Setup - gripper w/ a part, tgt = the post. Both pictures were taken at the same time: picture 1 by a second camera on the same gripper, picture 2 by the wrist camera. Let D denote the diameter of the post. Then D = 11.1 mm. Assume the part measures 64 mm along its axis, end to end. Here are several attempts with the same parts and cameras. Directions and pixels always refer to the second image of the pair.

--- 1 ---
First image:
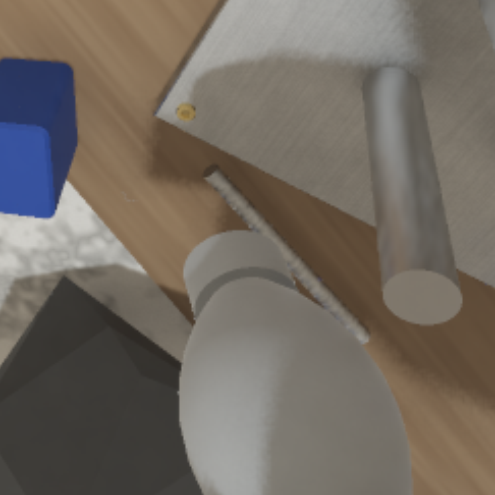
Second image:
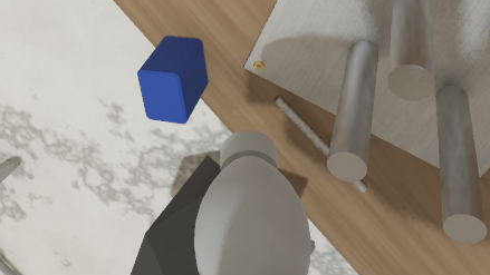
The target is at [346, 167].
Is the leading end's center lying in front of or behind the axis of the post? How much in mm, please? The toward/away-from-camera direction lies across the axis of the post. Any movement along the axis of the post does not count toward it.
Behind, 3.6 mm
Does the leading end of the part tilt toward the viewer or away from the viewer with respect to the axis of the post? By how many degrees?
Away, 4 degrees
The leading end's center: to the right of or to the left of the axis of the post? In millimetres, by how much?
Left, 27.9 mm
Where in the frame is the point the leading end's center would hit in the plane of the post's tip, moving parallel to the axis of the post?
[250, 144]

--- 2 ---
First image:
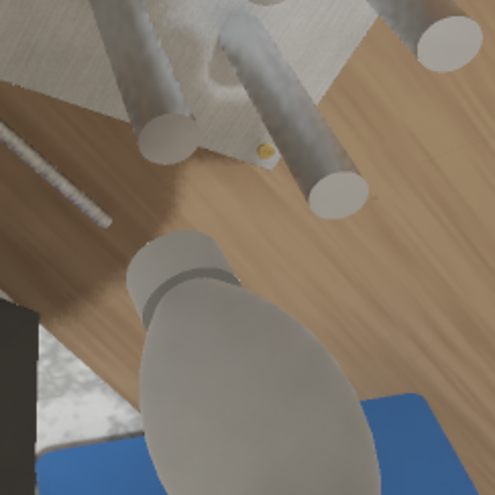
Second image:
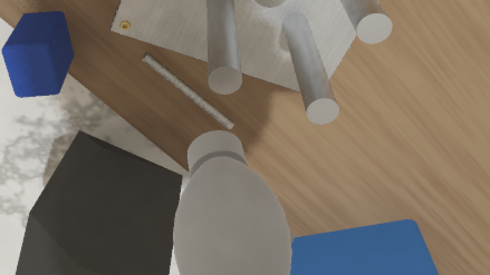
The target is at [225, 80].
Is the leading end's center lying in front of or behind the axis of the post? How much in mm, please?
Behind, 8.2 mm
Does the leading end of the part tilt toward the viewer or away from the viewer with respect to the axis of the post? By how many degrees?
Toward, 1 degree
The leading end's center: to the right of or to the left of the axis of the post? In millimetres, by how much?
Left, 4.2 mm
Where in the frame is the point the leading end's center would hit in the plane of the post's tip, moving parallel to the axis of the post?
[213, 101]
